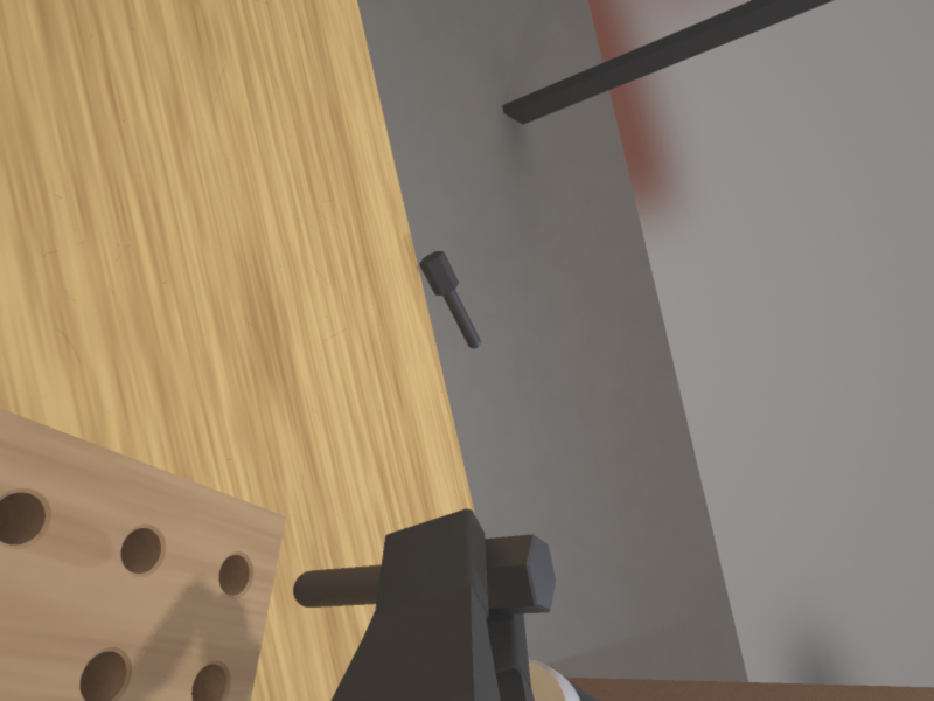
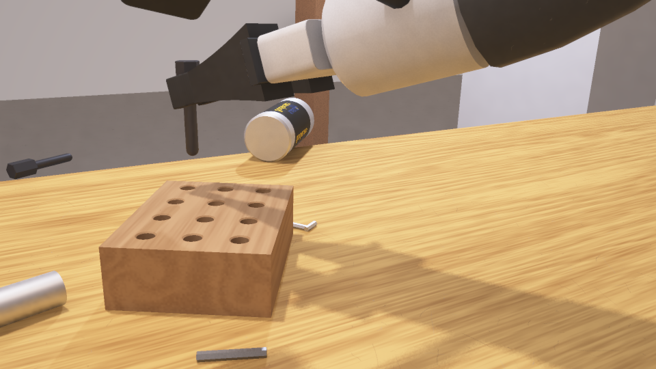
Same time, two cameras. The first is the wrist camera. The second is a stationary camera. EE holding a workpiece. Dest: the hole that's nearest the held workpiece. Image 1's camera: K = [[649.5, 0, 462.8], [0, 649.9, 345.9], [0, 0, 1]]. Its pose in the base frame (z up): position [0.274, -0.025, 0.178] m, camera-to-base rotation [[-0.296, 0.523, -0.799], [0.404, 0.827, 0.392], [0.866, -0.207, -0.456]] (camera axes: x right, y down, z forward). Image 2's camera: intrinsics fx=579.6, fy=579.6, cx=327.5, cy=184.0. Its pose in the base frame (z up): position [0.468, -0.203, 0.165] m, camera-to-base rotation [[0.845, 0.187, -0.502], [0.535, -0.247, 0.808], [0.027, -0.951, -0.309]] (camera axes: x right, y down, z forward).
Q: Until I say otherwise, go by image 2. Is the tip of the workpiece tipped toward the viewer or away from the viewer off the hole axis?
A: toward
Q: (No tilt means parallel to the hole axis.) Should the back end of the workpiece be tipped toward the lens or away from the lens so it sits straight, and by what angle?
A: Toward the lens, 3°
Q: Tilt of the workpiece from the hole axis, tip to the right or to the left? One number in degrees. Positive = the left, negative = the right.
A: -1
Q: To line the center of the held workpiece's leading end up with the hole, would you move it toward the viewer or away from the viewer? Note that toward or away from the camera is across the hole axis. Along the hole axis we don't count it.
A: away
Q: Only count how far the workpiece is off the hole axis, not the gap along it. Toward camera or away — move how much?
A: 2.0 mm away from the camera.
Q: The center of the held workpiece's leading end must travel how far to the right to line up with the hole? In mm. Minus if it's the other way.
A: -4.2
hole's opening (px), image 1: (236, 574)
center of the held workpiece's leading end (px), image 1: (297, 589)
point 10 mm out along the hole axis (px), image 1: (264, 573)
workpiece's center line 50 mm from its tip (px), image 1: (486, 577)
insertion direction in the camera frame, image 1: [-0.87, 0.21, 0.46]
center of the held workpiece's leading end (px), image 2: (192, 155)
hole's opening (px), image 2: (187, 187)
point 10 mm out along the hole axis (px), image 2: (187, 173)
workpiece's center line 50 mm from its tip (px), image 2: (188, 80)
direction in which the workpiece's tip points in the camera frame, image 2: [0.00, 0.97, 0.26]
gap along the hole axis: 22.9 mm
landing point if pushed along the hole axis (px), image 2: (194, 188)
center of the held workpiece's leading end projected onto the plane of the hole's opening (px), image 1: (230, 593)
